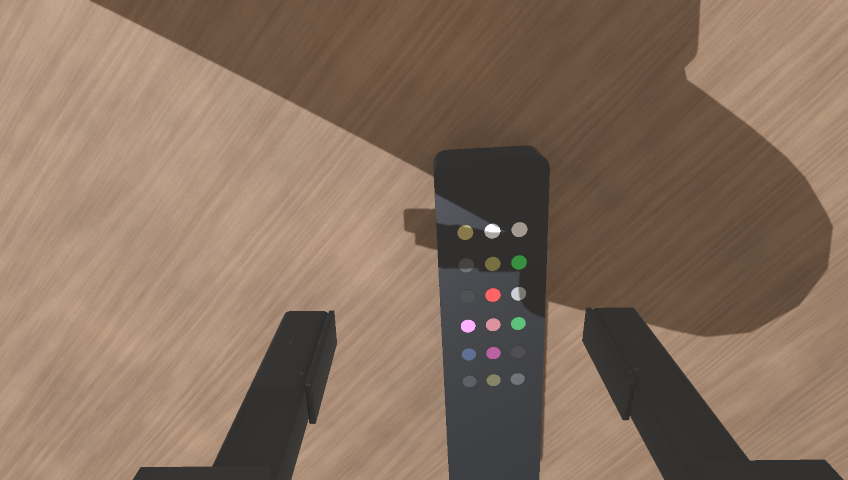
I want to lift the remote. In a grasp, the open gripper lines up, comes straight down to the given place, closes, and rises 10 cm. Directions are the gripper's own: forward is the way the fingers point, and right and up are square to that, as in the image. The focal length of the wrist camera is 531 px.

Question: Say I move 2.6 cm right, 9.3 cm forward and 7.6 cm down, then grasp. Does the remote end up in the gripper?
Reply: Yes.

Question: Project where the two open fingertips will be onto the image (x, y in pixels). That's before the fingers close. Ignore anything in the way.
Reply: (426, 359) and (567, 357)

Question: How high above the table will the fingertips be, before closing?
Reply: 1.7 cm

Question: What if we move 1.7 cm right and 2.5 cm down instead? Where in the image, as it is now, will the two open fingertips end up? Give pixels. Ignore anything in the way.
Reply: (397, 399) and (629, 396)

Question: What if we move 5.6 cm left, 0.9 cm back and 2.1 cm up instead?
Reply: (104, 275) and (381, 272)
